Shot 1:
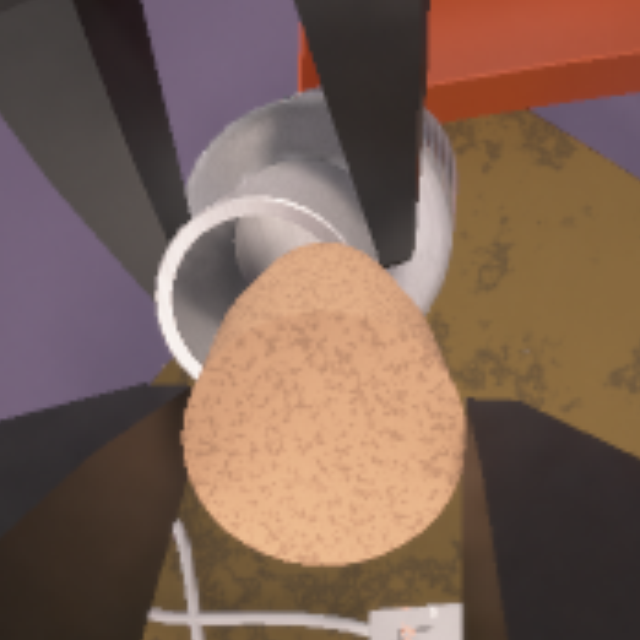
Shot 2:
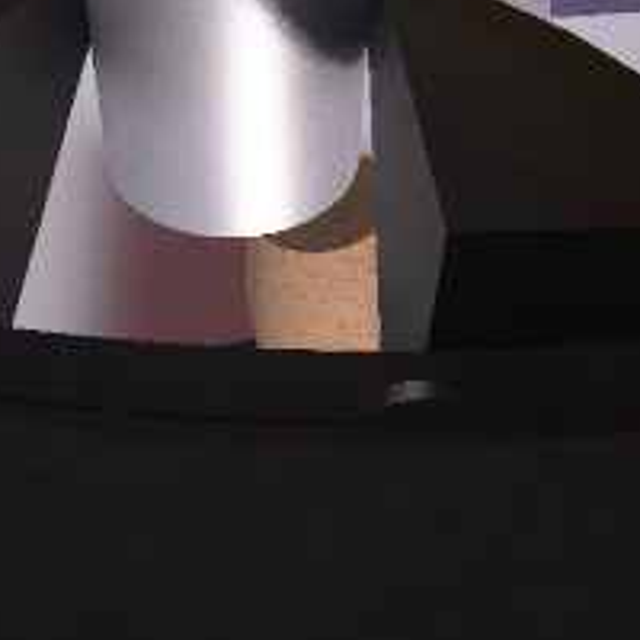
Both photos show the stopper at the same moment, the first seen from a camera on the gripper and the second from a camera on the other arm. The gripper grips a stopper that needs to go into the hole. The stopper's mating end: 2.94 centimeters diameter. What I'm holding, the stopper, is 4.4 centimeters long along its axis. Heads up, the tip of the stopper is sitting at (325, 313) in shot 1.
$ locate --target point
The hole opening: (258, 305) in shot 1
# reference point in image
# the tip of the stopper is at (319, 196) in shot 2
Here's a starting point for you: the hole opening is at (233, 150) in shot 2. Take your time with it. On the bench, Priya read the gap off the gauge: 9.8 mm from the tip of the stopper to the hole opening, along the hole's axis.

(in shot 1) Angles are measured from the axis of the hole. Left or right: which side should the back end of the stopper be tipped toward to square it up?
Left
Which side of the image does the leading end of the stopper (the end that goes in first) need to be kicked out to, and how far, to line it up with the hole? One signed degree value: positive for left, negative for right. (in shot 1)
-8°
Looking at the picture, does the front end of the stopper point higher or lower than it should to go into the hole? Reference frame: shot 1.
higher
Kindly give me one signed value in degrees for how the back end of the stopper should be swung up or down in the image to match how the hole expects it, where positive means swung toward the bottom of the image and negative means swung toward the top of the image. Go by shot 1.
-2°
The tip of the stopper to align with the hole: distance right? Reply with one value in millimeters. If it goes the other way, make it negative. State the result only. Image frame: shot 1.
-12.6
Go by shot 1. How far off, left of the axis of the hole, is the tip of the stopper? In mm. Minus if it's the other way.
-12.6
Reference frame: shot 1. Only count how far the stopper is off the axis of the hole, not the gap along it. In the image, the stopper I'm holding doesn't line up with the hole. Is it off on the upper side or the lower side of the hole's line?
upper
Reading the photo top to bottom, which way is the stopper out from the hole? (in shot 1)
Toward the top
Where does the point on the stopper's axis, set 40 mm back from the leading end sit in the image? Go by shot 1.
(324, 429)
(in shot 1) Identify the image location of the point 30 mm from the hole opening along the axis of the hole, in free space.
(211, 368)
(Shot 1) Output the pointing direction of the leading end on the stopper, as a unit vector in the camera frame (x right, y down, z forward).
[-0.11, -0.42, 0.90]
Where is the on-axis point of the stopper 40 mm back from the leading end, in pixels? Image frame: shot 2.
(340, 340)
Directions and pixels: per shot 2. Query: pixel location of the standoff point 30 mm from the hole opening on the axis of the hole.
(240, 289)
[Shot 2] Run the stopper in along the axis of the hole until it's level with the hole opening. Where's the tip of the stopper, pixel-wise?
(321, 146)
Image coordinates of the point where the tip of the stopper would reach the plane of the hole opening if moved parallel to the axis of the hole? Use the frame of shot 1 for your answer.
(334, 295)
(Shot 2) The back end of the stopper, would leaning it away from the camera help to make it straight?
No
